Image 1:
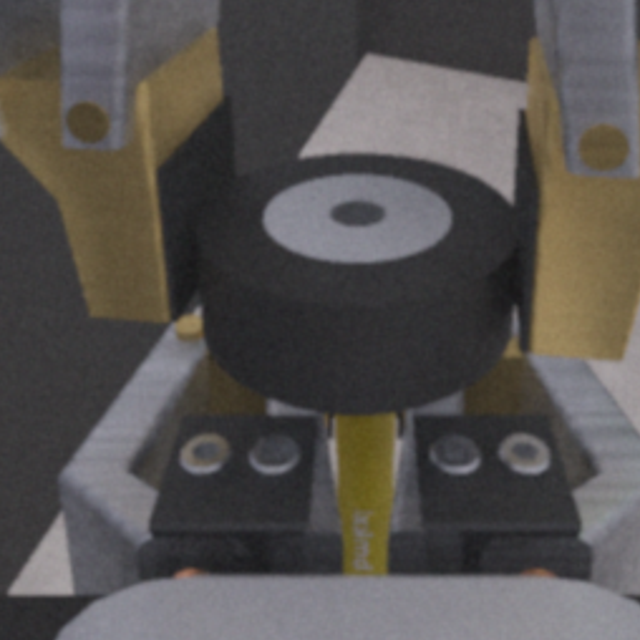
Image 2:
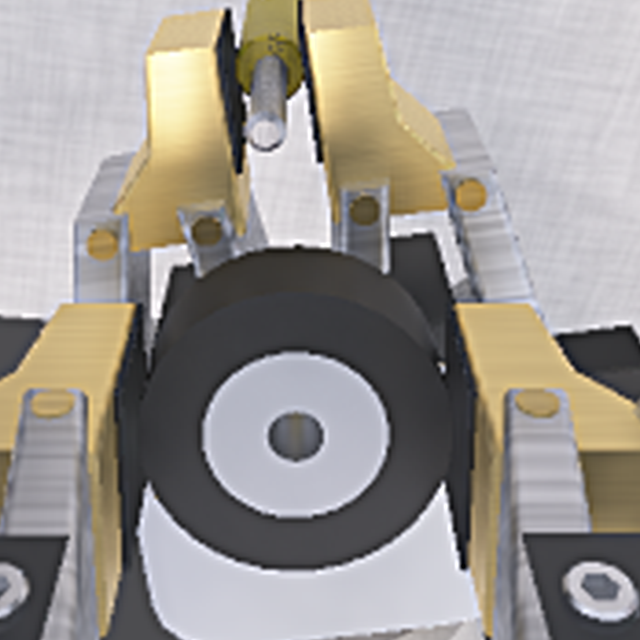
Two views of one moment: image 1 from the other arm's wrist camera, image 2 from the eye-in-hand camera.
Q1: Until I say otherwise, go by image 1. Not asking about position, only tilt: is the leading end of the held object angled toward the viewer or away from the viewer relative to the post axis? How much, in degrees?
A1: 1° away
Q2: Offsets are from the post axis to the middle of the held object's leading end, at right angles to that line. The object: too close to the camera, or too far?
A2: Too close
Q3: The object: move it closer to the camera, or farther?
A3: Farther
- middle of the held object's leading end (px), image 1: (357, 310)
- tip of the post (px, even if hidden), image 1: (365, 197)
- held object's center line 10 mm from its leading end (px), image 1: (357, 238)
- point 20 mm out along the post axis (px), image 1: (365, 83)
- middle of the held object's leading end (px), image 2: (295, 375)
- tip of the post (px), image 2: (265, 134)
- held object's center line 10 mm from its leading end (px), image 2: (295, 420)
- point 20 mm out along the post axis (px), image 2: (260, 194)
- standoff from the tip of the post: 0 mm
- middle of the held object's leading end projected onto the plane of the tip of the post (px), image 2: (295, 374)
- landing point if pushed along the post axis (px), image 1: (357, 313)
